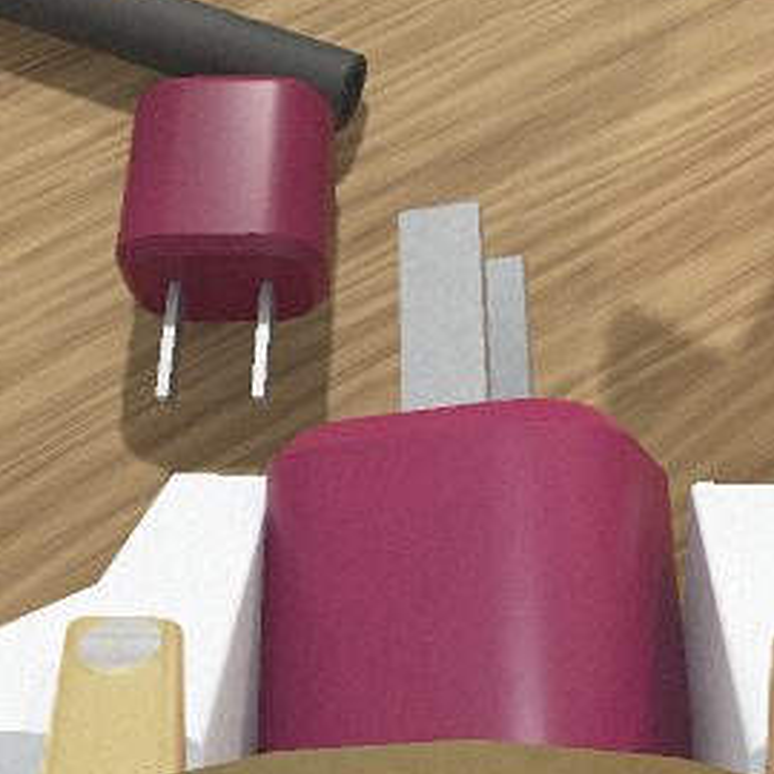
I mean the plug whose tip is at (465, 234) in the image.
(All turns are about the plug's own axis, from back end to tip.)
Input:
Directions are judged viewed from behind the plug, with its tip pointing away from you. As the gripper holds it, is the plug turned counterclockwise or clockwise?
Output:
Counterclockwise
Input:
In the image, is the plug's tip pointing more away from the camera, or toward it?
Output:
Away
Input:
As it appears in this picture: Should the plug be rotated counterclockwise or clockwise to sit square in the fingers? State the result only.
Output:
Clockwise
